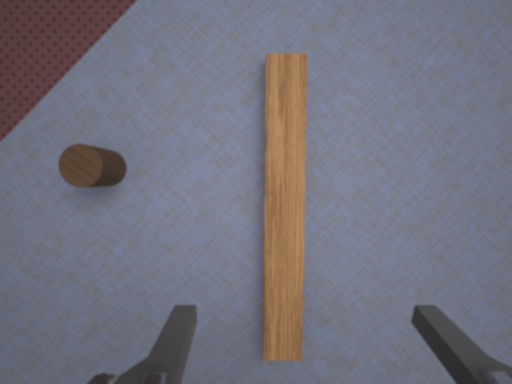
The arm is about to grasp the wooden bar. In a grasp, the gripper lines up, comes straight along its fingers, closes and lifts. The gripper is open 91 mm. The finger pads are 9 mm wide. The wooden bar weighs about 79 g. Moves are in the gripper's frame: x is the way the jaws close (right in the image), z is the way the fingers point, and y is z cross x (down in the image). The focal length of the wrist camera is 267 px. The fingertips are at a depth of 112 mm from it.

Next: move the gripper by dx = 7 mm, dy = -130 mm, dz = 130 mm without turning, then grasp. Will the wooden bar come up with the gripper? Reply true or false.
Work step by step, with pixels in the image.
Open fingertips: (232, 41) and (354, 43)
Their height above the table: 40 mm
Way in: clear.
Between the pads: nothing. They close 25 mm short of it.
Answer: false
